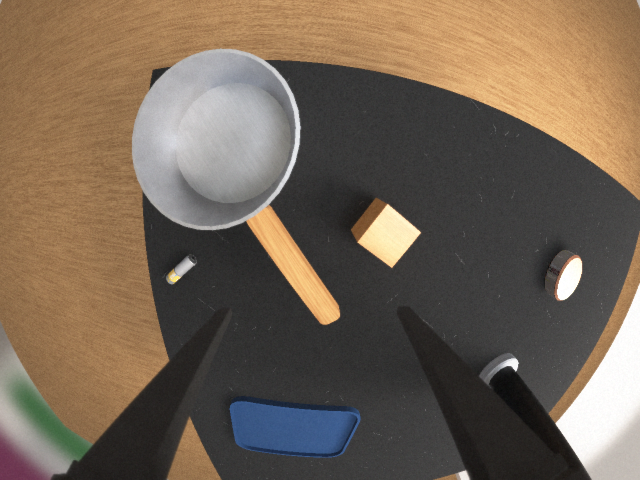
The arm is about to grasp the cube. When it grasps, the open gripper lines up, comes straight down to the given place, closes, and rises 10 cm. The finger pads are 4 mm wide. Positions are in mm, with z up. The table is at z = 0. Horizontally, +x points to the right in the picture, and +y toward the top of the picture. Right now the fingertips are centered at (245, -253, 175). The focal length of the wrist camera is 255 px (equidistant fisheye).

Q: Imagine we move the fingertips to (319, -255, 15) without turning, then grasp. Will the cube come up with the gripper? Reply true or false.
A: true

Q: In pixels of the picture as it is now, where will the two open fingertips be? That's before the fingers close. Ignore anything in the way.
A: (348, 226) and (416, 226)

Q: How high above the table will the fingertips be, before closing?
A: 15 mm
